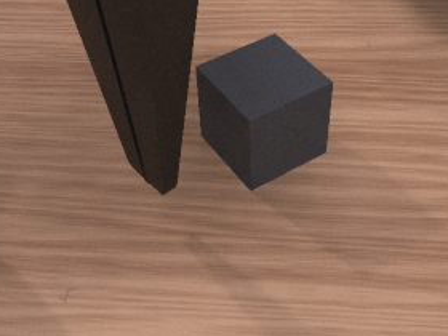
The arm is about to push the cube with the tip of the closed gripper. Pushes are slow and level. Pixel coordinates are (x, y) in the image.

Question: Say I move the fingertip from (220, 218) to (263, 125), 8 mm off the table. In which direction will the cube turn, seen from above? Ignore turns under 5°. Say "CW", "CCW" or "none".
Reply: CCW
